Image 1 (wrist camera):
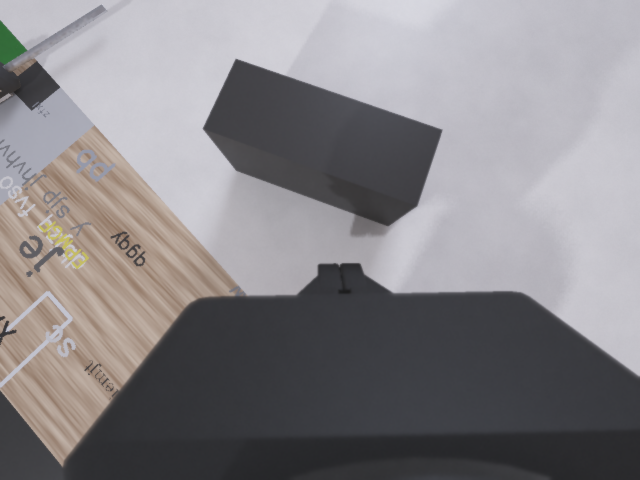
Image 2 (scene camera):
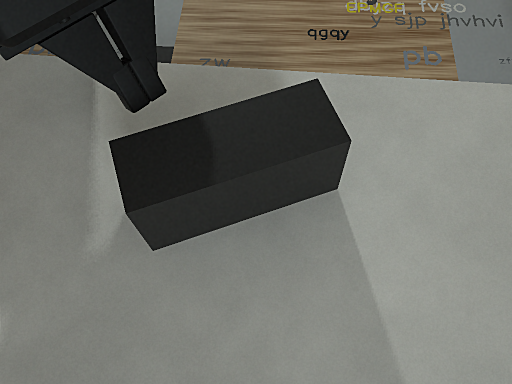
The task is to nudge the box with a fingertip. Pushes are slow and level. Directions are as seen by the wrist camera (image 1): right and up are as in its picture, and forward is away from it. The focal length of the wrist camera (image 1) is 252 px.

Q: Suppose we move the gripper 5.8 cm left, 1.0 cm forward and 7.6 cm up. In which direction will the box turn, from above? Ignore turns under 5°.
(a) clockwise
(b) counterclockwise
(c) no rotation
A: a
